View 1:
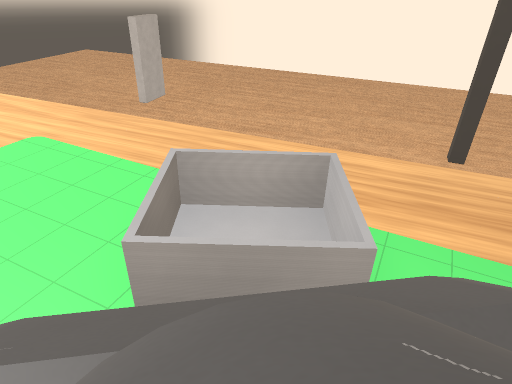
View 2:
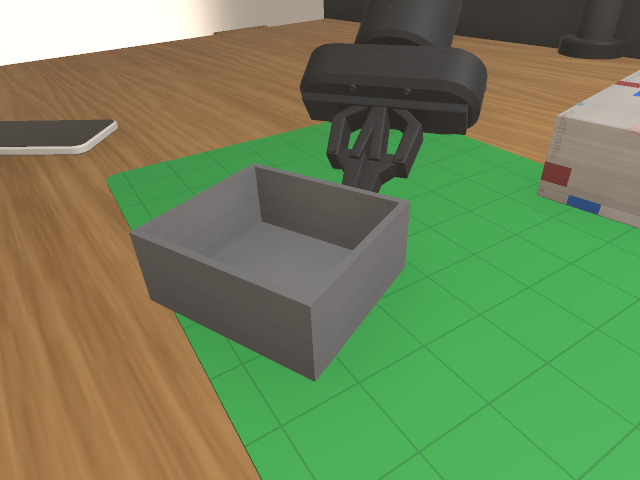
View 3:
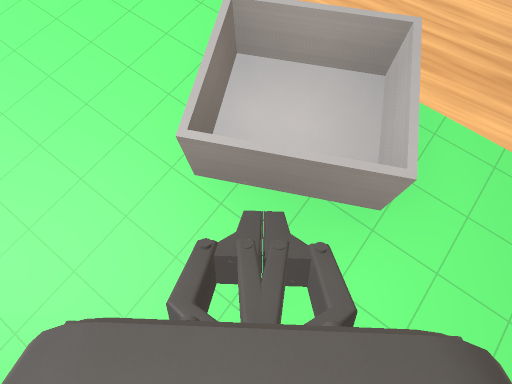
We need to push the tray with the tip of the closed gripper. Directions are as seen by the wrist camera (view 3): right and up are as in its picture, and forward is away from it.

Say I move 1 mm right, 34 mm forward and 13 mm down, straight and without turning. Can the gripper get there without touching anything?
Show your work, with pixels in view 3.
Path of the gripper's tip: [263, 224] to [262, 241]
Height above the table: 20 mm to -16 mm
After 15 mm, a finger hits the table at [259, 243].
Answer: No

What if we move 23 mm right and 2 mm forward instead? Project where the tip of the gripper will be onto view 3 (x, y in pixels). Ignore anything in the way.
[313, 223]

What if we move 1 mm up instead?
[263, 221]

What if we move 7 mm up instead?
[263, 207]
